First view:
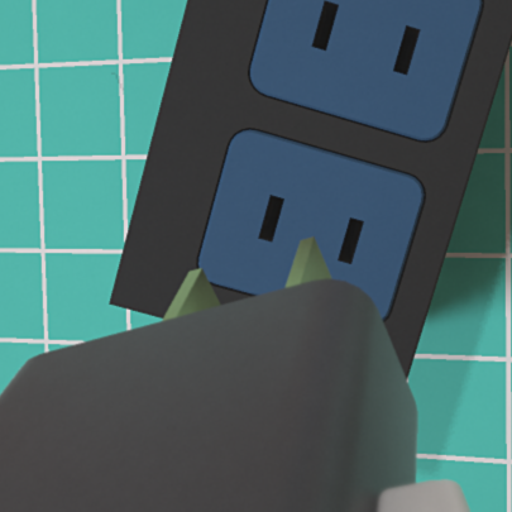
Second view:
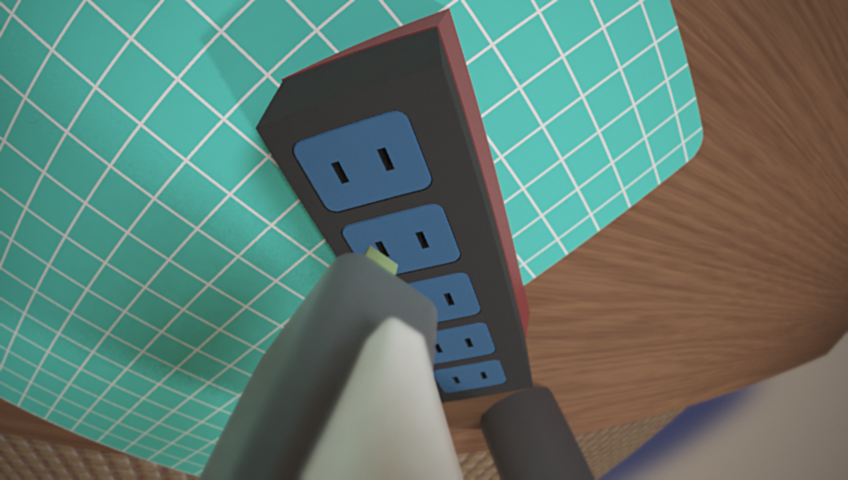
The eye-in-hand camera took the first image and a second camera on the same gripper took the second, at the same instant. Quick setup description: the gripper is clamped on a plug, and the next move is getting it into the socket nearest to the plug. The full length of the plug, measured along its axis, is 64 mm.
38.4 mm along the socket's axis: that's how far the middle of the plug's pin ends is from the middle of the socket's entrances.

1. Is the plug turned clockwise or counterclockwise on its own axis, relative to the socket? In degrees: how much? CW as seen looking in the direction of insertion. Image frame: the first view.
Counterclockwise, 35 degrees
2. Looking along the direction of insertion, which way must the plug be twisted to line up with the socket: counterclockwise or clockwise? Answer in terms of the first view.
clockwise
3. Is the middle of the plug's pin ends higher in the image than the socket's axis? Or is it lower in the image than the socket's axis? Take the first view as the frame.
Higher
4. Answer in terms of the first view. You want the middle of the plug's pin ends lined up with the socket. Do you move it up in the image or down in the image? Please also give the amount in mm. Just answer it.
Down, 1 mm
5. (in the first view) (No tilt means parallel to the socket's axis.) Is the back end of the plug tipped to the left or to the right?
left
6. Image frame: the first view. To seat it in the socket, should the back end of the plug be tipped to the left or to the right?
right
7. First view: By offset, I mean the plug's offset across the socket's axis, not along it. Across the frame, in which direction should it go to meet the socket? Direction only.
right
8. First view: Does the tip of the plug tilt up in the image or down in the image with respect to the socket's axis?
Up
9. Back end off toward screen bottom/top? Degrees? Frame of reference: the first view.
Toward screen bottom, 18°
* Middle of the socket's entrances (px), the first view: (311, 229)
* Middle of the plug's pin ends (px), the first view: (263, 277)
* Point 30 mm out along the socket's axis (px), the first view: (300, 270)
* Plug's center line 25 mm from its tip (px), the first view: (198, 445)
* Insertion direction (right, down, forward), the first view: [-0.04, -0.13, 0.99]
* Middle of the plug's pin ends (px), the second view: (363, 279)
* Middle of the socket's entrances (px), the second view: (362, 166)
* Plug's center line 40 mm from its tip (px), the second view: (302, 450)
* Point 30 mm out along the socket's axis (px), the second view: (349, 251)
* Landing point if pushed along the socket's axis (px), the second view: (376, 162)
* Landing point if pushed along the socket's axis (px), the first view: (288, 223)
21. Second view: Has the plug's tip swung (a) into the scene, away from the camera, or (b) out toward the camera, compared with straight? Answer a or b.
a
